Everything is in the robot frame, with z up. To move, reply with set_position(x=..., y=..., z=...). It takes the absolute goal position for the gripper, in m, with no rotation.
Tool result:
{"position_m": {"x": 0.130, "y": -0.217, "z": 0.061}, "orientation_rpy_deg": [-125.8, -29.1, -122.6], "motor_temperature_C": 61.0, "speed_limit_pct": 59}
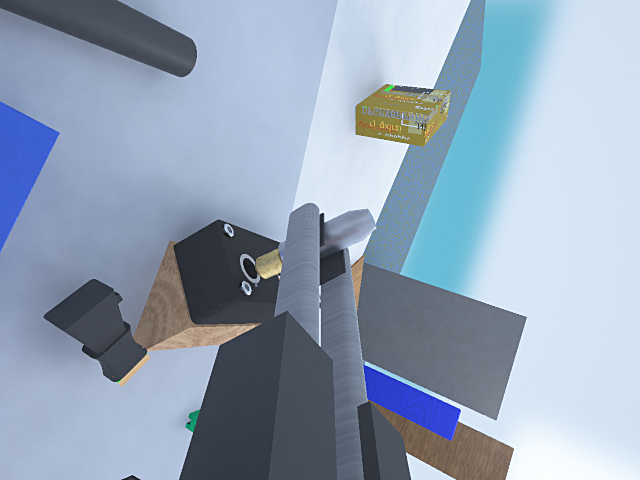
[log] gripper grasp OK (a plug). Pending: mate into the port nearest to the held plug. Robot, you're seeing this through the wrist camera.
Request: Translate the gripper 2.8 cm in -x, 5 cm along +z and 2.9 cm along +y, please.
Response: set_position(x=0.102, y=-0.188, z=0.111)
